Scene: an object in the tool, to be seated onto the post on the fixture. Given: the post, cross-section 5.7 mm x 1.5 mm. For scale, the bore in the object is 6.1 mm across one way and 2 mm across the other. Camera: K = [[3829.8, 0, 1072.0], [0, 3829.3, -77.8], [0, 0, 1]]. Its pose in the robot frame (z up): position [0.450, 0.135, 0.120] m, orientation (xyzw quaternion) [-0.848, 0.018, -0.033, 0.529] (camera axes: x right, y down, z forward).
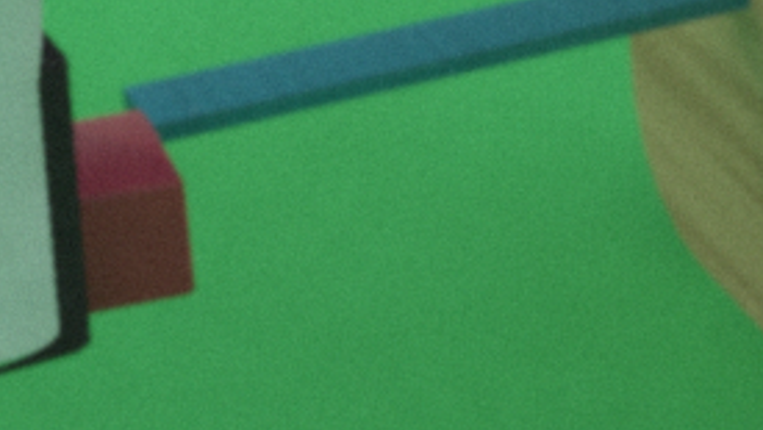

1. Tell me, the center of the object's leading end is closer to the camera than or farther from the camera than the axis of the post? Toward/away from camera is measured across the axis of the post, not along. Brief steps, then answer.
Leading end at (169, 199), post at (137, 116)
Gap along the axis ≈ 1.4 mm
Pushed straight on, it lands at (191, 194)
Its miss has a component of 34.8 px closer to the camera
Scale that way ≈ 4.22 px/mm
Offset = 34.8 / 4.22 = 8.2 mm
Answer: Closer
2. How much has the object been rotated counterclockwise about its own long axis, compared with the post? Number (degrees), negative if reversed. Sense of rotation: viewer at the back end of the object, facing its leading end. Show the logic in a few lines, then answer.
Across its leading end, its midline runs from (163, 141) to (175, 257)
Matched to the post, that would run from (164, 144) to (174, 254)
So it's rolled about 6° counterclockwise
Answer: 6
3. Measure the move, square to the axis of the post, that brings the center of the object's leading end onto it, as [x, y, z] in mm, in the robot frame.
[-4.5, 8.8, 0.5]
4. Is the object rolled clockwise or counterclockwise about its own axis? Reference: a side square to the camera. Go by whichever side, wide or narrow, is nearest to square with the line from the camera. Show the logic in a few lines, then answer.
Across its leading end, its midline runs from (163, 141) to (175, 257)
Square to the camera, that would run from (158, 137) to (181, 262)
So it's rolled about 25° clockwise
Answer: Clockwise
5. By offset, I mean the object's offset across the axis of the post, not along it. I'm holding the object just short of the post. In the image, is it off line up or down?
down
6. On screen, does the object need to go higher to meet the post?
Yes
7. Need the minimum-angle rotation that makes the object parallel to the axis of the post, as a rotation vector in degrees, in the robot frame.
[0, 1, 6]
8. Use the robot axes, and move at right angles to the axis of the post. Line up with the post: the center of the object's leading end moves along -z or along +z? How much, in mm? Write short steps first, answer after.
Move down in the image ≈ -5.4 mm, along [0.23, -0.45, -0.86]
Move farther from the camera ≈ 8.3 mm, along [-0.39, 0.77, -0.50]
z: -5.4 × -0.86 + 8.3 × -0.5 = 0.5 mm
Answer: 0.5 mm +z
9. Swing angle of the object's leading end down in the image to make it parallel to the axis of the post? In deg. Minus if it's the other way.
-3
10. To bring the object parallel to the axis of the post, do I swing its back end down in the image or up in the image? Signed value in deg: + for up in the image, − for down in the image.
-3
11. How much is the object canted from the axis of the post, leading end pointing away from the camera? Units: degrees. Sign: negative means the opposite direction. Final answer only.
-6
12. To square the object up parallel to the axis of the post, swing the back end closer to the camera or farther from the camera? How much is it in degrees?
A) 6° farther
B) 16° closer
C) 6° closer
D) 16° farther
C
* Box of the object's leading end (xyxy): [142, 105, 197, 296]
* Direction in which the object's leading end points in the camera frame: [0.91, -0.16, 0.38]
